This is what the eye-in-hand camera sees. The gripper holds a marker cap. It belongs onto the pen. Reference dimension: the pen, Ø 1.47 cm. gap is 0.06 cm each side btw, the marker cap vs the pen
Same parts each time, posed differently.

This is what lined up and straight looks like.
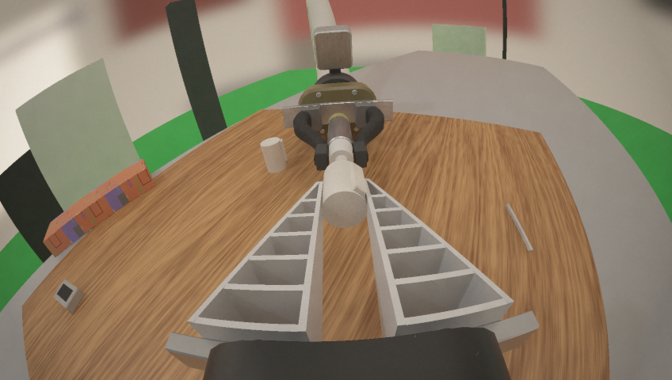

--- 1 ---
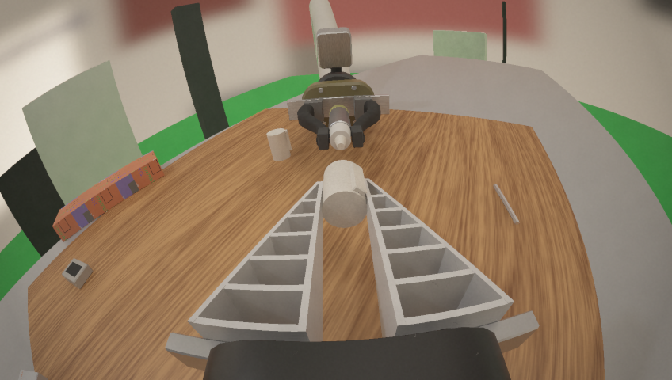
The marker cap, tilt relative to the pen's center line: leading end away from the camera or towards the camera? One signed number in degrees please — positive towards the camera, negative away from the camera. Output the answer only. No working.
1
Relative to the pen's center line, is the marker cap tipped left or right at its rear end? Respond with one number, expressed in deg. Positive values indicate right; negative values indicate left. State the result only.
0
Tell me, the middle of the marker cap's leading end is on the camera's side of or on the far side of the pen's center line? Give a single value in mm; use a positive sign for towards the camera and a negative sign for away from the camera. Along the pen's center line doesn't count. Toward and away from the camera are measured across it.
-4
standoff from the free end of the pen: 30 mm

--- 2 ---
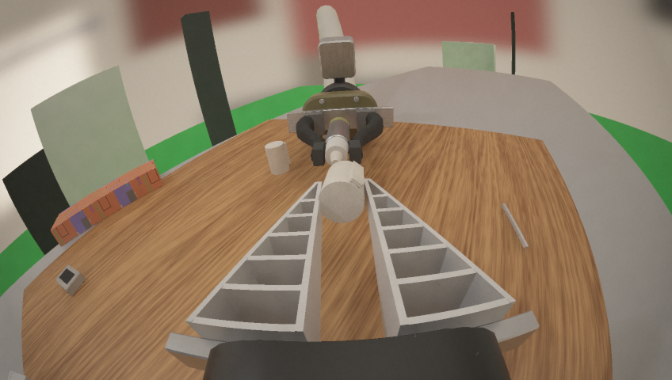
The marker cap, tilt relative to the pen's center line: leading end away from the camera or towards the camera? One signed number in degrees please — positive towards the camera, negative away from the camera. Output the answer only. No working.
-5
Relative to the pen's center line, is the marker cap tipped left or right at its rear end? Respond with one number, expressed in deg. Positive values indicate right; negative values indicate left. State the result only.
-4
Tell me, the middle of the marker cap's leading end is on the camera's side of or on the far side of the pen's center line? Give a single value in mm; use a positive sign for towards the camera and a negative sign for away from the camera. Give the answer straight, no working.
-2
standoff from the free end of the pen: 14 mm

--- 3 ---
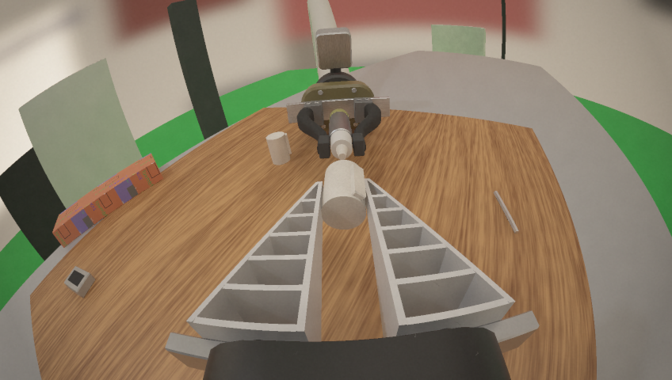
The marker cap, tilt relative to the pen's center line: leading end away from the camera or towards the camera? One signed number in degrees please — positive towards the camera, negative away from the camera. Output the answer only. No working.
5
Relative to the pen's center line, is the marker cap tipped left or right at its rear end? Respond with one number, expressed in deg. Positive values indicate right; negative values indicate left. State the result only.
-3
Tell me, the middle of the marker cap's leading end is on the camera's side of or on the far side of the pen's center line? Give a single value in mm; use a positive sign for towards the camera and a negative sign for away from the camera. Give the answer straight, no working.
2
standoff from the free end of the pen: 26 mm

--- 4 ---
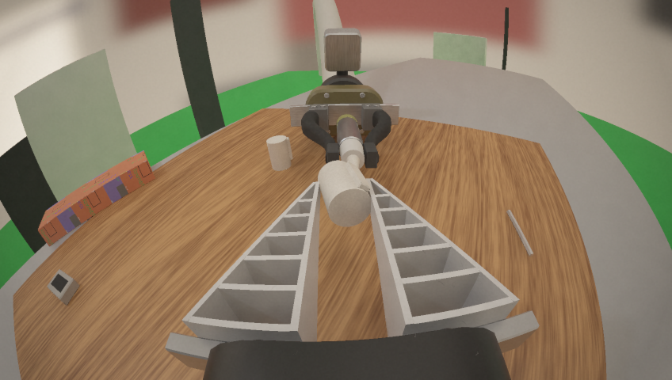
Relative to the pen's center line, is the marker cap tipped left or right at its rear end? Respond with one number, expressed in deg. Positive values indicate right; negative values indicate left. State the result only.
12
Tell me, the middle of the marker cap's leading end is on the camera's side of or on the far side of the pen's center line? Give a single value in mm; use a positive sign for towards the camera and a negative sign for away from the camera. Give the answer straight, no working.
1
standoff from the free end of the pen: 9 mm

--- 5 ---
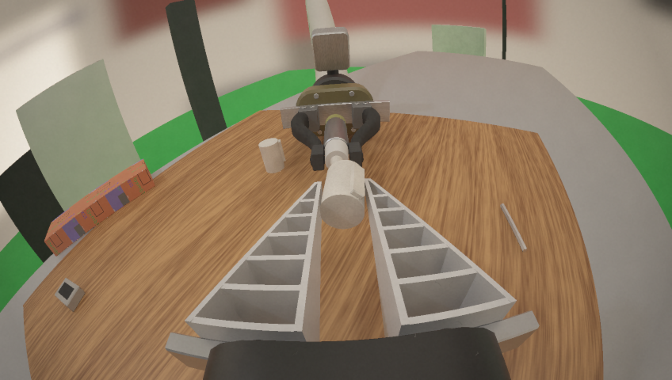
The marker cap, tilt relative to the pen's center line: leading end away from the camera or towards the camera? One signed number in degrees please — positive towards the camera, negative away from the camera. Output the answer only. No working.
3
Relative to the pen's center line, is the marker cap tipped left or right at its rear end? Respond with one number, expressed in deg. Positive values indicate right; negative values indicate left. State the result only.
-6
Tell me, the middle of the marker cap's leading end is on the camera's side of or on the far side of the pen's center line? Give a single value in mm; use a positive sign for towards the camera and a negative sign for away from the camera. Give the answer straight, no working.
2
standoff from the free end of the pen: 10 mm

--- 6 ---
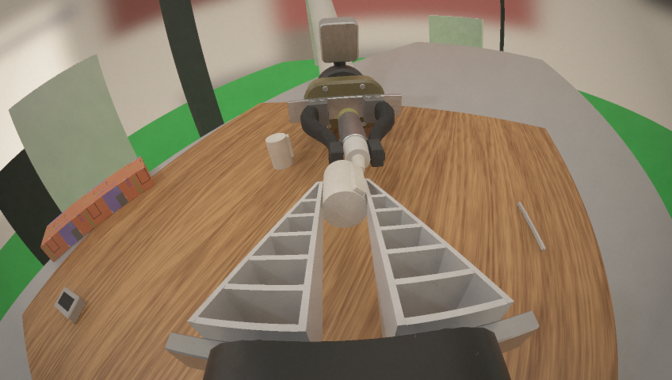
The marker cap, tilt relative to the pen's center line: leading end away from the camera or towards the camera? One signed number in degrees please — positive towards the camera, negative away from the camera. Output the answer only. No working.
-2
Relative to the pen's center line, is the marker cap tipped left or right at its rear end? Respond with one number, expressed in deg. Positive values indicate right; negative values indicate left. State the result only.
-1
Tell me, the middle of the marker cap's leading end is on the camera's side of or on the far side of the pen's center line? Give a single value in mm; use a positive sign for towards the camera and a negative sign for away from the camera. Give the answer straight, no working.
-1
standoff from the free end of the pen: 1 mm

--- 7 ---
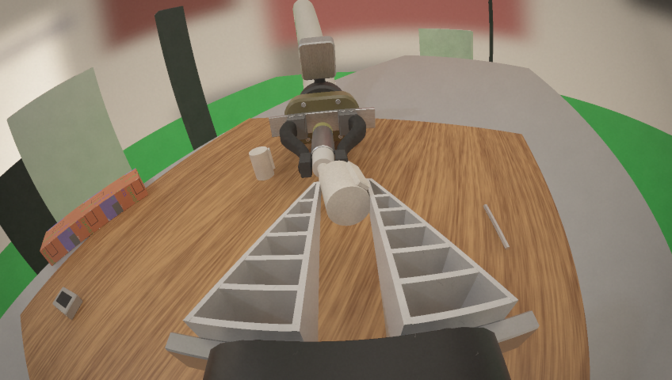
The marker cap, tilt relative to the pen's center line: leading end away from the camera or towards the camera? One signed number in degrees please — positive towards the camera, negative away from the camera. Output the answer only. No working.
-3
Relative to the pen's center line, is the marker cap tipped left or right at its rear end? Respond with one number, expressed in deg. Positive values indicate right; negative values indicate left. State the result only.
7
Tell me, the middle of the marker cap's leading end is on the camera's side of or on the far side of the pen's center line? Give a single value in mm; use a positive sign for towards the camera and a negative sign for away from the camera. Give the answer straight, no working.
7
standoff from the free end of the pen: 15 mm
